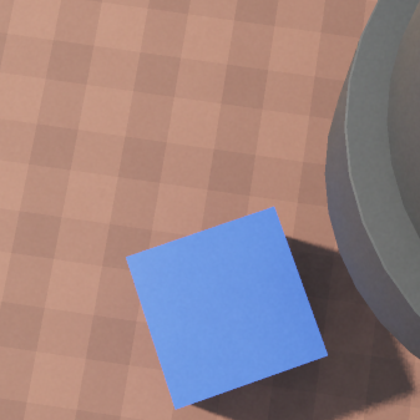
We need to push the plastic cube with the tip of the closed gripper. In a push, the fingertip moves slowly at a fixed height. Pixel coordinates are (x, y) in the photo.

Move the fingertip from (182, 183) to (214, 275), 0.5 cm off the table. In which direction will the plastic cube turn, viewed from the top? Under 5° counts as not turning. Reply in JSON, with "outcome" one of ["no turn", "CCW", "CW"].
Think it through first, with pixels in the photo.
In the photo, it goes mostly down.
The center of mass is at (227, 311).
The push's line passes through the center of mass.
Pushing down, through the center of mass, slides it with almost no turn.
Answer: {"outcome": "no turn"}
